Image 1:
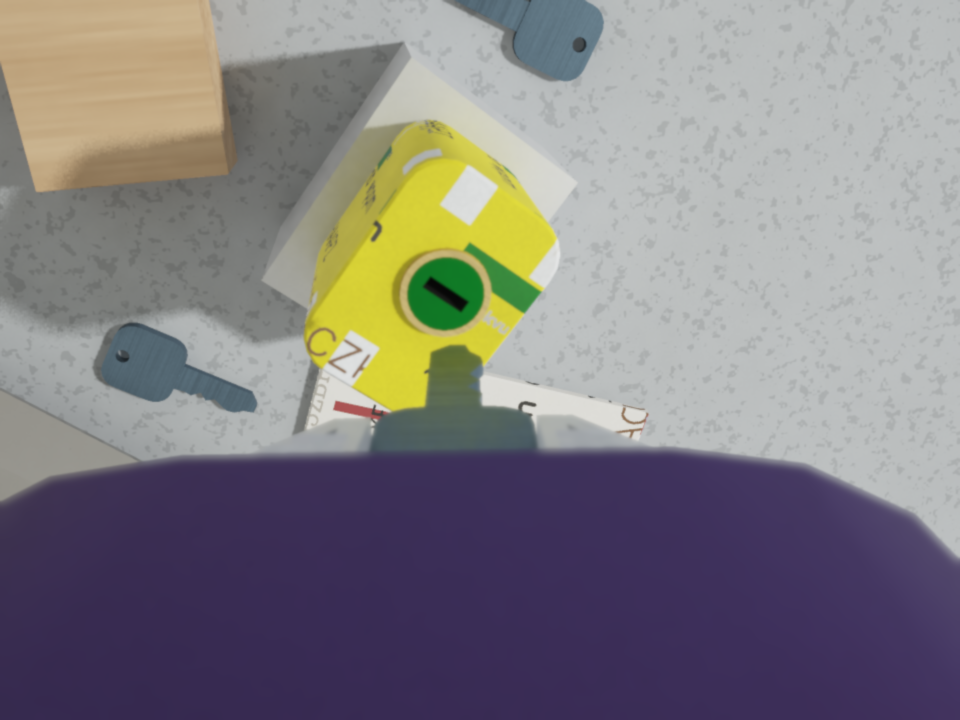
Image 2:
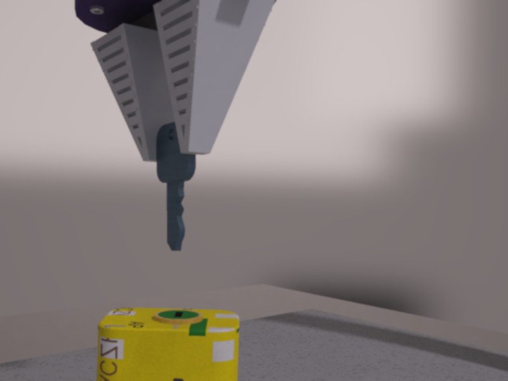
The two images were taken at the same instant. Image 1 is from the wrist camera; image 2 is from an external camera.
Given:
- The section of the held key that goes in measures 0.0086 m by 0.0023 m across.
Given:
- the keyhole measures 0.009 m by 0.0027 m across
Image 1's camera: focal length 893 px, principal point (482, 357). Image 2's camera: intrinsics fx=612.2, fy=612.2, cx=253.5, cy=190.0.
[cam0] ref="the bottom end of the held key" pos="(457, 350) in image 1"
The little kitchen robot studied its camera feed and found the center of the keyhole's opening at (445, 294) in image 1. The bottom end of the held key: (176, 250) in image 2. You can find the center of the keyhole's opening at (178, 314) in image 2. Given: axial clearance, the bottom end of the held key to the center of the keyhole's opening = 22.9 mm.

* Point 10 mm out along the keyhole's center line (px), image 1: (450, 312)
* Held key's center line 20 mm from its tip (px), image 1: (455, 402)
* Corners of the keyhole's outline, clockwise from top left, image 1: (430, 275), (469, 301), (461, 312), (422, 287)
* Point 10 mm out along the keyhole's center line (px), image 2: (179, 286)
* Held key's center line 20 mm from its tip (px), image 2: (175, 194)
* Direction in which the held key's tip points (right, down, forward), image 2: [0.02, 1.00, -0.08]
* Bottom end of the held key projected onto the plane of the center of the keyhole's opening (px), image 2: (174, 315)
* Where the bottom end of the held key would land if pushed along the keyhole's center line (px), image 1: (446, 303)
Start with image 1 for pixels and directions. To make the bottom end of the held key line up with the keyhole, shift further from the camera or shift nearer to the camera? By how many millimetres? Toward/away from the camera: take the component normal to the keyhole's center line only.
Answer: 2 mm nearer
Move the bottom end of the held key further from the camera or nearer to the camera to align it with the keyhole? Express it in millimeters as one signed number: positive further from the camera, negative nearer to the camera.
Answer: -2
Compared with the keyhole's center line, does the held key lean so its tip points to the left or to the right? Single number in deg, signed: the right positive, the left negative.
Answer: +5
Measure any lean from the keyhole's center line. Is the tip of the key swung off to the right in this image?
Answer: Yes.
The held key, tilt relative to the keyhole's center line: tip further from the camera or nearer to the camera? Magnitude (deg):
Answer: 2 degrees further
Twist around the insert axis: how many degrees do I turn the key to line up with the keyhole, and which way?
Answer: 37°, clockwise
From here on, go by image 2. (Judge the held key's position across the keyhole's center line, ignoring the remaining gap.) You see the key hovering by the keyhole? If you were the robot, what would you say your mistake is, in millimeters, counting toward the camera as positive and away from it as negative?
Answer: +1 mm
